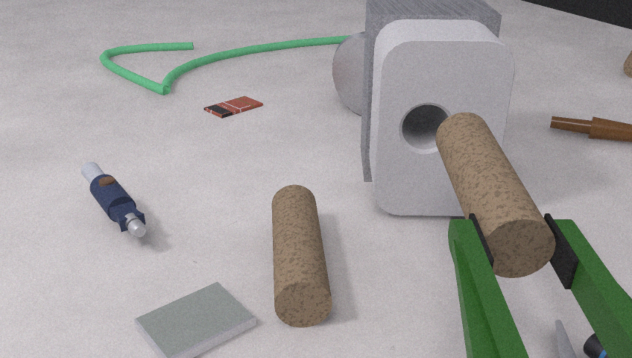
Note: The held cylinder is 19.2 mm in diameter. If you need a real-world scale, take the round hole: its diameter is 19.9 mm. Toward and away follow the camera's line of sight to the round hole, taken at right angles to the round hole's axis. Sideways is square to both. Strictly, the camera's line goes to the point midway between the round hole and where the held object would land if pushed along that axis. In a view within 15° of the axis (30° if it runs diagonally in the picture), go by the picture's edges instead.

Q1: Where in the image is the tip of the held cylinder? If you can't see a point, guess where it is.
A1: (461, 136)
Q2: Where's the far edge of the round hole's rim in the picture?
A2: (435, 148)
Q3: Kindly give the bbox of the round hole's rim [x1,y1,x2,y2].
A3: [402, 106, 451, 150]
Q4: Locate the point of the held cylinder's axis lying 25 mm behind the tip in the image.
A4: (478, 170)
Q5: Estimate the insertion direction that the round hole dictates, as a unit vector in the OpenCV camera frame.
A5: [0.03, -0.46, 0.89]
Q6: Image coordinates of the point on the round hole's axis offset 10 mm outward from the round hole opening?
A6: (430, 138)
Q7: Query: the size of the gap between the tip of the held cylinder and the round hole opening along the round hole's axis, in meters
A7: 0.027
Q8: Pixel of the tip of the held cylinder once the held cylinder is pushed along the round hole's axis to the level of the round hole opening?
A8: (448, 110)
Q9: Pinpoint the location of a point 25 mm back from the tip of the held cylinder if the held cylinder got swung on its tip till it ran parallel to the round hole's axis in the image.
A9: (477, 167)
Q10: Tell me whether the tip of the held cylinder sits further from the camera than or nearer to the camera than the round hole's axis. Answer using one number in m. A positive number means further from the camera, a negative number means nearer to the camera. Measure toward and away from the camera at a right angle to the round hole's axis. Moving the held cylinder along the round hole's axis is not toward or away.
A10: -0.004
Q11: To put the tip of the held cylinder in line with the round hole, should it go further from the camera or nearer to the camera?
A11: further
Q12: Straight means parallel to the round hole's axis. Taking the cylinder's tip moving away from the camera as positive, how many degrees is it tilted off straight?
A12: -3°
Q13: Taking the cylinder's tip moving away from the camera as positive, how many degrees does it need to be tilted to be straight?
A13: 3°
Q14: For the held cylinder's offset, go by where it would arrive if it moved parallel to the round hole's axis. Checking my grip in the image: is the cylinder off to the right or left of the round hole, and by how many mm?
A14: Right, 11 mm
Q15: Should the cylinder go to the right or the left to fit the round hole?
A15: It should go to the left.
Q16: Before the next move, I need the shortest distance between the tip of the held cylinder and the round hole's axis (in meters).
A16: 0.012
